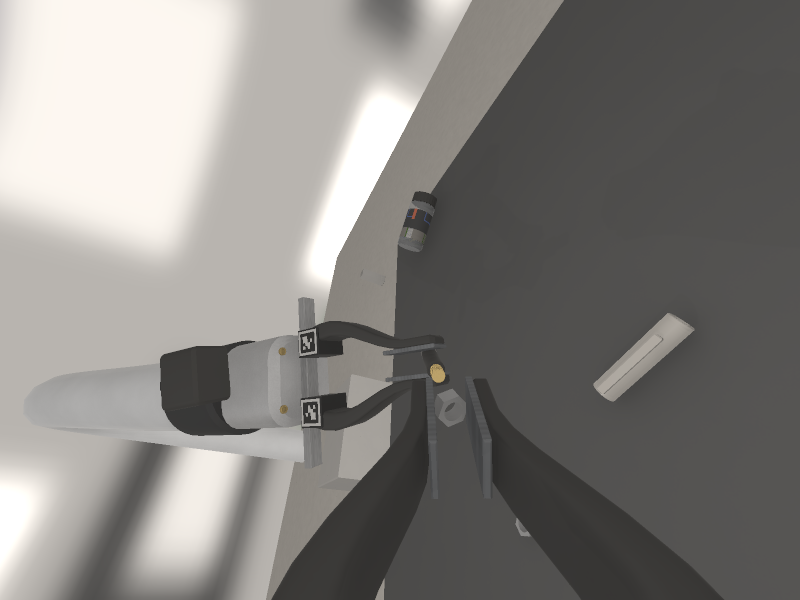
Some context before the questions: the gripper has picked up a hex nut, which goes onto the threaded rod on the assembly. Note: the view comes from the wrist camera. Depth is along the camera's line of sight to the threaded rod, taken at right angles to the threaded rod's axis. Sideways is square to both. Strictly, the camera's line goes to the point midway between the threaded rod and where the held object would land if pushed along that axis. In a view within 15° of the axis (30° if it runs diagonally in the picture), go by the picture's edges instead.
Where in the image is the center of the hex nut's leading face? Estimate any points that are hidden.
(446, 403)
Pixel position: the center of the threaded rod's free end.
(438, 376)
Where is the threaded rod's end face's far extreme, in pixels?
(441, 382)
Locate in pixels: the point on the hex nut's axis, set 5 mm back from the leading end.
(453, 411)
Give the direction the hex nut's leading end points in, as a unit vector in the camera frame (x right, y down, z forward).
[-0.33, -0.22, 0.92]
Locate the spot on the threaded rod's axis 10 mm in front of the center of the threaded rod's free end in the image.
(441, 382)
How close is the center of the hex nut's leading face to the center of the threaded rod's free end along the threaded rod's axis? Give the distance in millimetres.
30.5 mm
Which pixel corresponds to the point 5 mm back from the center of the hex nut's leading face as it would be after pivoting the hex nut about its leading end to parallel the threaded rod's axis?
(448, 408)
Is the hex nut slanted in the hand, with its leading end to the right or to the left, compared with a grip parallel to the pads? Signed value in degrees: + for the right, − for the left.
-23
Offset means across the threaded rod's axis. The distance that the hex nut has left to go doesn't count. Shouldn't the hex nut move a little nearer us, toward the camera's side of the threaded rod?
Yes
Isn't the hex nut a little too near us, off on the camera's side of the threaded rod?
No
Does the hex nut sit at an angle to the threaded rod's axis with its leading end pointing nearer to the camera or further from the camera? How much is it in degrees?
20 deg nearer
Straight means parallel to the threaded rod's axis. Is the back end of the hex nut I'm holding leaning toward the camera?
No.
